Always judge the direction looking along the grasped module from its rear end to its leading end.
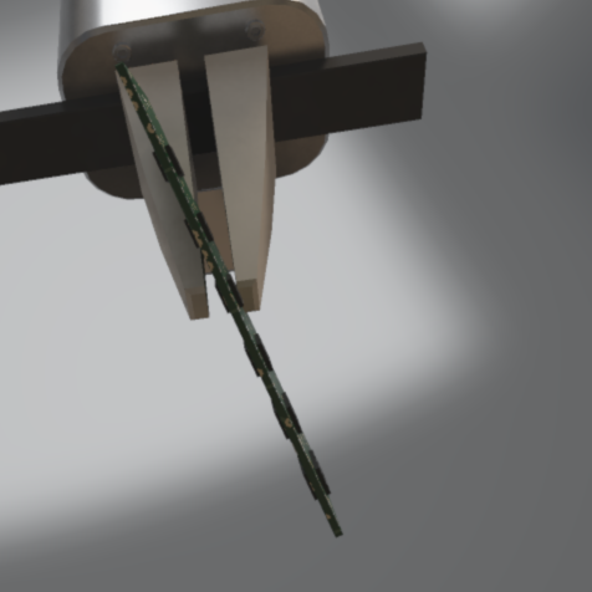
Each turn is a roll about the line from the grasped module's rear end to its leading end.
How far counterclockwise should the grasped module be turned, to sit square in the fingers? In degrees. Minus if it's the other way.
+17

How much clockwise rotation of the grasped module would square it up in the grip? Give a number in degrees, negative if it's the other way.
-17
